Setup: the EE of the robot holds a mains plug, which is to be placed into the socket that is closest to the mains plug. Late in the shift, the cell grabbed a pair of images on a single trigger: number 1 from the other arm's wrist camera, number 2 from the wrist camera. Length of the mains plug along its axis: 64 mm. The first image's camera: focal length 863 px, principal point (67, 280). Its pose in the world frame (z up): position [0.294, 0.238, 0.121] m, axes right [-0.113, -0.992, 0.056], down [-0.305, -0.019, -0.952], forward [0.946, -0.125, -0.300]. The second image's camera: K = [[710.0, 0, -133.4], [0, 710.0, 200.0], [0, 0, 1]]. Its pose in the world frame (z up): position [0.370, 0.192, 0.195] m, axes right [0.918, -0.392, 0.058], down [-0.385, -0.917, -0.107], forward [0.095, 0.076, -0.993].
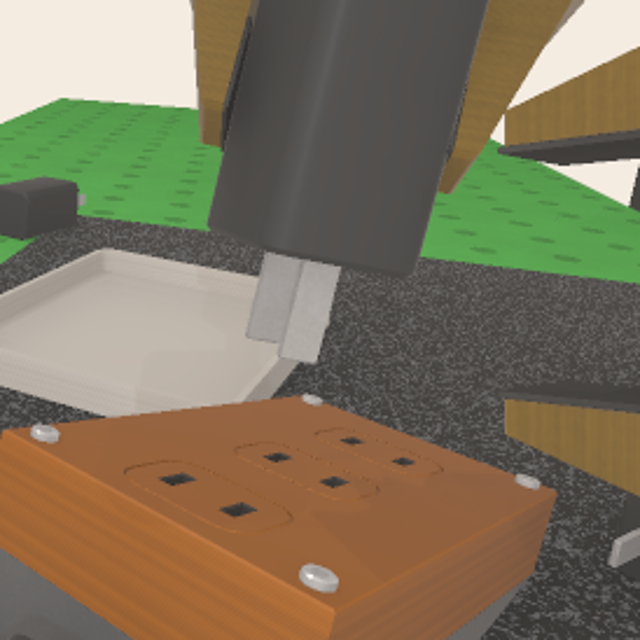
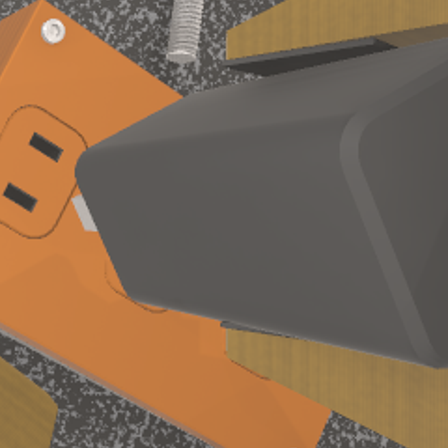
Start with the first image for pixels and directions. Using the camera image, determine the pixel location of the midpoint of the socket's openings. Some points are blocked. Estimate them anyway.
(207, 493)
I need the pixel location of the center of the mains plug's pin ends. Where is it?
(278, 350)
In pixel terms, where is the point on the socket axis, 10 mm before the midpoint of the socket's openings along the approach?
(221, 438)
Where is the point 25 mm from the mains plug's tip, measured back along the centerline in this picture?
(315, 203)
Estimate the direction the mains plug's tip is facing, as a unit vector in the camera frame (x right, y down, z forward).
[-0.20, 0.97, 0.15]
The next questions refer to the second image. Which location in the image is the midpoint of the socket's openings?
(33, 172)
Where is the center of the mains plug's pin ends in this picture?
(108, 197)
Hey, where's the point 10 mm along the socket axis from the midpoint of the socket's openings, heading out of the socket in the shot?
(56, 170)
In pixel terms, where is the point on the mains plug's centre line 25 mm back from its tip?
(205, 196)
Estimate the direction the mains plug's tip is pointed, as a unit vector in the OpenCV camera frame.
[-0.25, 0.00, 0.97]
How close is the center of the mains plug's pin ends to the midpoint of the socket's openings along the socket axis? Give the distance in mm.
27 mm
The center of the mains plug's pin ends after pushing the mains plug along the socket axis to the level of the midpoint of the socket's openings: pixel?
(36, 197)
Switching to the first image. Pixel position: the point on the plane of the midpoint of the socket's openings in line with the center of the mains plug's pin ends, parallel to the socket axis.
(239, 502)
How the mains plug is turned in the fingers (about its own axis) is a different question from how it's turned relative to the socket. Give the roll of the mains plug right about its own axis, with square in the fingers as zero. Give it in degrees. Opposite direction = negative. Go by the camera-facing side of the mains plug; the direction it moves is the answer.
26.2
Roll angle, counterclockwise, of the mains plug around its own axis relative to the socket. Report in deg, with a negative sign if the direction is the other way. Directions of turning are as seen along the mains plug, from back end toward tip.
-34.7
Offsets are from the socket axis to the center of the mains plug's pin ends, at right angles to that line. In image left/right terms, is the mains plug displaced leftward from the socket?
No
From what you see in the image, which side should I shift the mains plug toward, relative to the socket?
The left
